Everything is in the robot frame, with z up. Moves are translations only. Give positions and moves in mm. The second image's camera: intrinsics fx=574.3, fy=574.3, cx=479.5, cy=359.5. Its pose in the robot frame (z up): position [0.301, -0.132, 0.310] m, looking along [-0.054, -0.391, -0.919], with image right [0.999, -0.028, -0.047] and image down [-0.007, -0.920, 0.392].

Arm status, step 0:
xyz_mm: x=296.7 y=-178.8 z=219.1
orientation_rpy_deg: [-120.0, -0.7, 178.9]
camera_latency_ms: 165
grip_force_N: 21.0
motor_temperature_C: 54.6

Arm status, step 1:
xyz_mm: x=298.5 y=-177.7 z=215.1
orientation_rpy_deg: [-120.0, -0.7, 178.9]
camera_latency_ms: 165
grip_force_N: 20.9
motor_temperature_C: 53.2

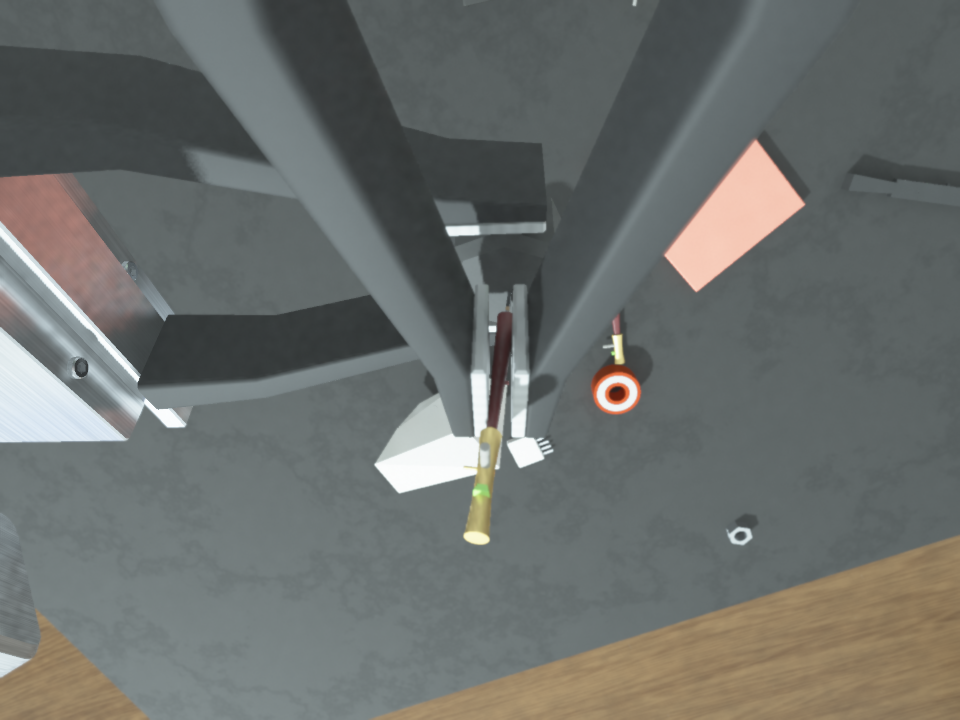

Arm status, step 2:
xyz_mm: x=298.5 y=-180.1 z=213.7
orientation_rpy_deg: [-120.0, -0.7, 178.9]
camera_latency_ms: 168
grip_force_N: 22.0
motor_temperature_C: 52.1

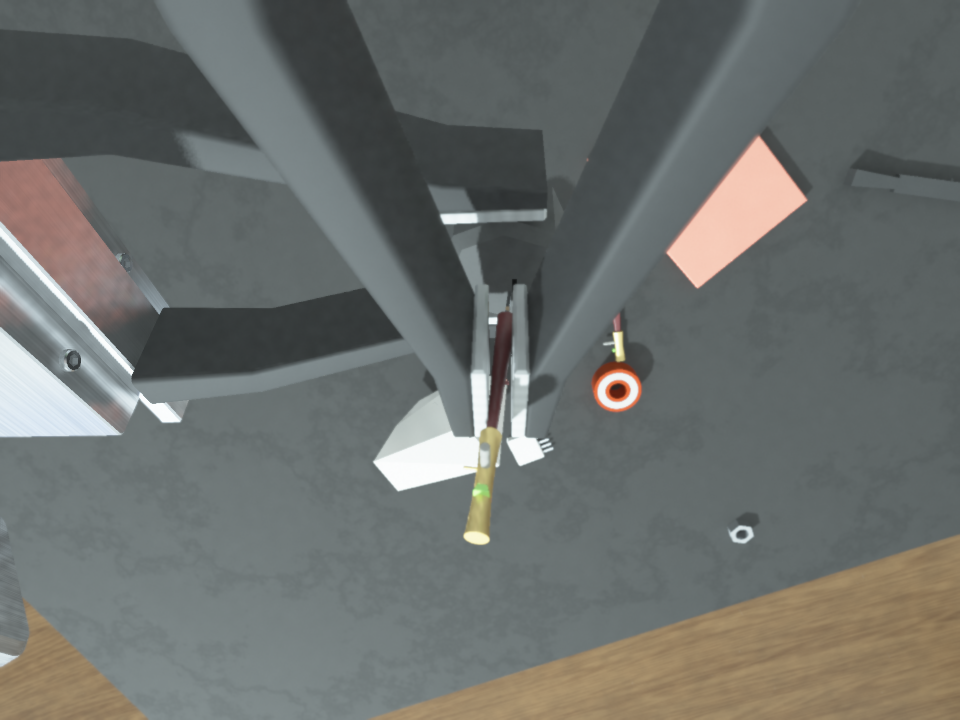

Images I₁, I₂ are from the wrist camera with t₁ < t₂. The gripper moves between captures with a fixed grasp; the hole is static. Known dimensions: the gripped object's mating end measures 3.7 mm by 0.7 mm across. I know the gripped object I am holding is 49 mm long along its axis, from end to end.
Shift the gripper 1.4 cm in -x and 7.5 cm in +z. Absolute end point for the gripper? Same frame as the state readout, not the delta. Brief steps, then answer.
Now at x=298.5 y=-180.1 z=213.7
Move by x=-14.0 y=0.0 z=75.0
x: 298.5 - 14.0 = 284.5
y: -180.1 + 0.0 = -180.1
z: 213.7 + 75.0 = 288.7
Answer: x=284.5 y=-180.1 z=288.7
